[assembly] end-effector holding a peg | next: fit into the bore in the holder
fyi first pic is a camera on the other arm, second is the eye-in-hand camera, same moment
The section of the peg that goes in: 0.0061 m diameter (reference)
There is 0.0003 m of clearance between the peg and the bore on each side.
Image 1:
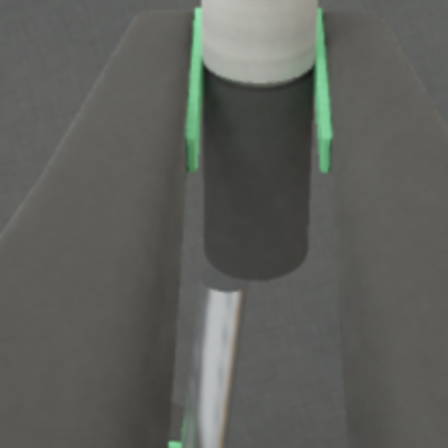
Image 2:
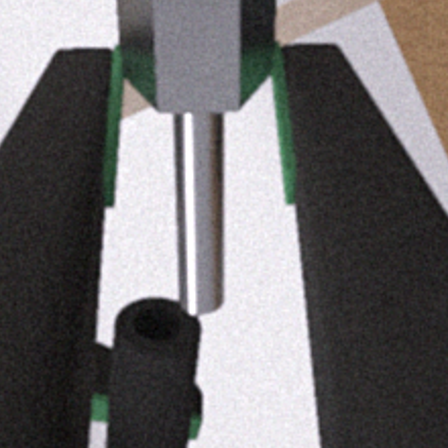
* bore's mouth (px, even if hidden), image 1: (255, 250)
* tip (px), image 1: (224, 278)
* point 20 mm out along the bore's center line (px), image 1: (253, 381)
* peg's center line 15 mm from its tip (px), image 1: (212, 379)
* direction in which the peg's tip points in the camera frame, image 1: [0.11, -0.94, -0.33]
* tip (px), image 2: (201, 297)
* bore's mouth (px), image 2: (158, 323)
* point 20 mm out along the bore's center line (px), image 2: (169, 203)
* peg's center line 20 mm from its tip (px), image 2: (199, 178)
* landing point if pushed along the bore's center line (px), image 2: (196, 346)
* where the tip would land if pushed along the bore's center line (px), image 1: (224, 222)
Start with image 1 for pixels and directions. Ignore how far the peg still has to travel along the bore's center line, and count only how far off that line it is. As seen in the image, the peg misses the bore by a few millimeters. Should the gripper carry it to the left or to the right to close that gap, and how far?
To the right, 3.7 mm
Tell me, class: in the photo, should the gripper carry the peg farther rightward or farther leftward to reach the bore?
It should carry it farther rightward.
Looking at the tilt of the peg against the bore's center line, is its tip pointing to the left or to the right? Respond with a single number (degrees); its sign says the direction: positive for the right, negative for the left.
+6
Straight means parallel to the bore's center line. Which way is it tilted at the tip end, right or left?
right
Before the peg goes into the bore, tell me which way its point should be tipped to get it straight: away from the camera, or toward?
Toward
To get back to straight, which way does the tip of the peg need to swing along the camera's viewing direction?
Toward the camera
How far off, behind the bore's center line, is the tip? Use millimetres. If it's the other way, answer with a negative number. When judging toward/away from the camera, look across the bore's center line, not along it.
+5.3
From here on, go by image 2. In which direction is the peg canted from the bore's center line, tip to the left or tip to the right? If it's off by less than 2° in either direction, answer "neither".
right
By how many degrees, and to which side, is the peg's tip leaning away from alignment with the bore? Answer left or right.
6 degrees, right
